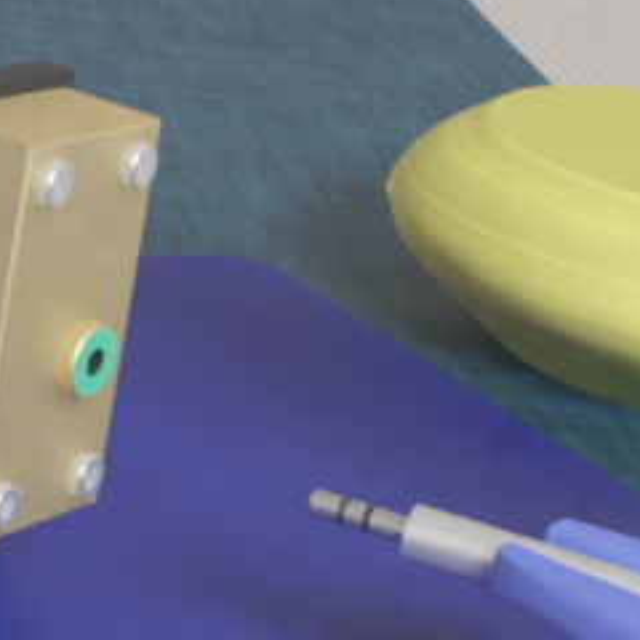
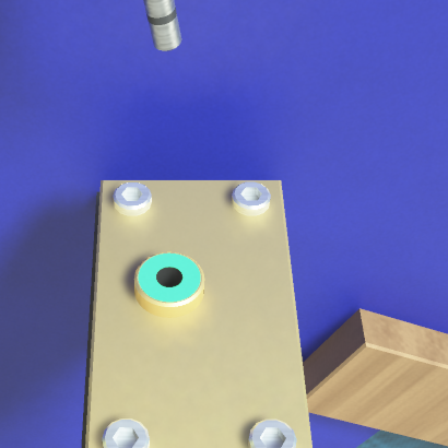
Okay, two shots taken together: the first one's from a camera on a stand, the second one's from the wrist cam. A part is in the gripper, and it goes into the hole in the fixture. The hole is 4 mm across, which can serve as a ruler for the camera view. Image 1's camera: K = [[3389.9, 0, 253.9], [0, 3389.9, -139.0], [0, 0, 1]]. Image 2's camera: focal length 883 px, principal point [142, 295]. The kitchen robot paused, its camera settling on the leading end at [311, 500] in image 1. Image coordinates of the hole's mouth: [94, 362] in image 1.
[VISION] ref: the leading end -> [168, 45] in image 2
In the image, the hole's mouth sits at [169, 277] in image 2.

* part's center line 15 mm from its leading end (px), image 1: [418, 534]
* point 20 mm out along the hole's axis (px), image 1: [217, 409]
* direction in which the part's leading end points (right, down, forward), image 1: [-0.91, -0.22, 0.34]
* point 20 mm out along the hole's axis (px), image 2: [170, 181]
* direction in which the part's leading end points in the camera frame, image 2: [0.20, 0.60, 0.77]
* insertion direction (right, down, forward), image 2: [0.01, 0.61, 0.79]
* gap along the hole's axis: 36.1 mm
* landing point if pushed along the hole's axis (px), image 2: [166, 240]
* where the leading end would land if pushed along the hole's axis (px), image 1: [87, 413]
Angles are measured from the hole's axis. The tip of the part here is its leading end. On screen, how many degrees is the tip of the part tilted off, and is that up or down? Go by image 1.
4°, down
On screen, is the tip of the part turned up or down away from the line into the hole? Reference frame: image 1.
down
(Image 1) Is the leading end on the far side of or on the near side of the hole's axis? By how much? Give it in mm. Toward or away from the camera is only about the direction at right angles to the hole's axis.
3.1 mm to the far side
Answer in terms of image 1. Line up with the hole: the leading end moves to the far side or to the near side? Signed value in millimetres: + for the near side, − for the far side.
3.1
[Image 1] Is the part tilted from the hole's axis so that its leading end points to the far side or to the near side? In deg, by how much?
10° to the near side
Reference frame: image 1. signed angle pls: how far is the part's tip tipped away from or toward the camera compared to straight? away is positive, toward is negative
-10°
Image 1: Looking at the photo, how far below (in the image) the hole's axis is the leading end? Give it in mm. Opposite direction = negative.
6.7
